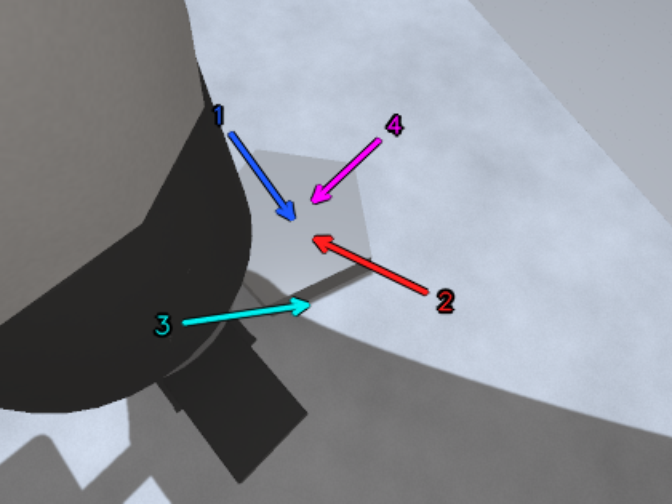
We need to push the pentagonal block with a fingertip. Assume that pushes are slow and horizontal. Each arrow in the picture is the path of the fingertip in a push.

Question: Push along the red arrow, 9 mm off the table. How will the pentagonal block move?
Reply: It slides along with almost no turn.
